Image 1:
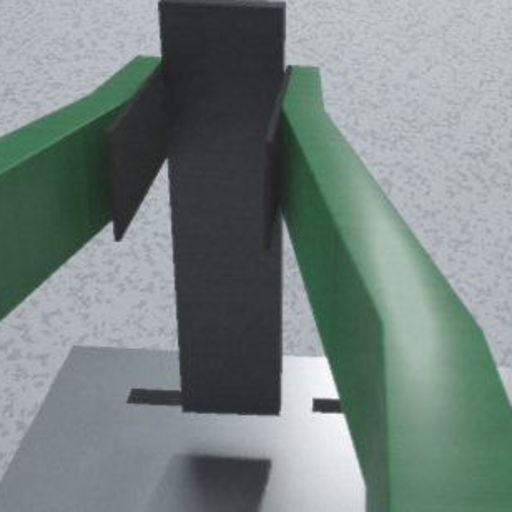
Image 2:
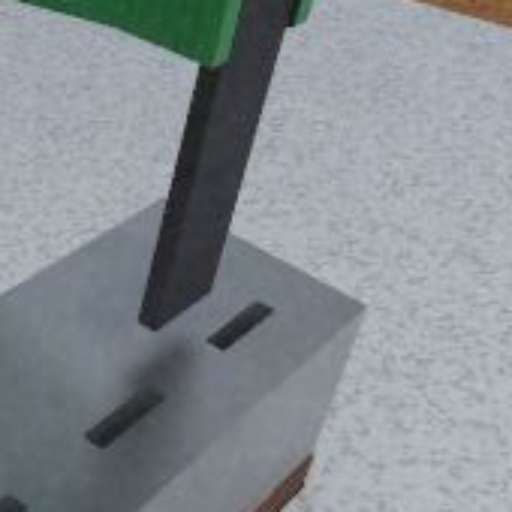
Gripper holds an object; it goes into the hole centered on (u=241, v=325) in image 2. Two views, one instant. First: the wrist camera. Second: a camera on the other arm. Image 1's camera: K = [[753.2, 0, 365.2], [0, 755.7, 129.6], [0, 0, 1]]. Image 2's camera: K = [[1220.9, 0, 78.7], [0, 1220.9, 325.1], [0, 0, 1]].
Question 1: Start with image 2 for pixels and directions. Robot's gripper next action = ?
Shift the object 15 mm right and 10 mm away from the camera. Then guide it straight in.
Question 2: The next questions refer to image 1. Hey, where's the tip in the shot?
(232, 407)
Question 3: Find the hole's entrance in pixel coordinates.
(175, 398)
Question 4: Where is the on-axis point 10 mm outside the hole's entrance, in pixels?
(173, 365)
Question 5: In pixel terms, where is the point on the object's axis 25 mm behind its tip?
(230, 319)
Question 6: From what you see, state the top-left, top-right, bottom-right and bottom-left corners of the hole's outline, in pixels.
(131, 388), (223, 392), (219, 408), (125, 403)
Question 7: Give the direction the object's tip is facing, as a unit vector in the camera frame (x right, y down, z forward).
[-0.05, 0.91, 0.40]
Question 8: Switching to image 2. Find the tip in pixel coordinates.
(174, 307)
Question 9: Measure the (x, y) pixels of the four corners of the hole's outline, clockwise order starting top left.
(204, 340), (257, 300), (275, 310), (224, 351)
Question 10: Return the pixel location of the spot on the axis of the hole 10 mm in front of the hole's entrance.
(251, 289)
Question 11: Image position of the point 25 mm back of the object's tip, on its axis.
(200, 211)
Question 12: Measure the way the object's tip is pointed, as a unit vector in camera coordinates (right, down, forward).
[-0.16, 0.78, 0.60]
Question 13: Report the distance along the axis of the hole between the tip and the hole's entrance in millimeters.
7 mm
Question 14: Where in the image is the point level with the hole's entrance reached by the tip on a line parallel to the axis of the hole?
(168, 333)
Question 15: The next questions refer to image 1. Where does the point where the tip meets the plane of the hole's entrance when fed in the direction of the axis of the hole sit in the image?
(232, 431)
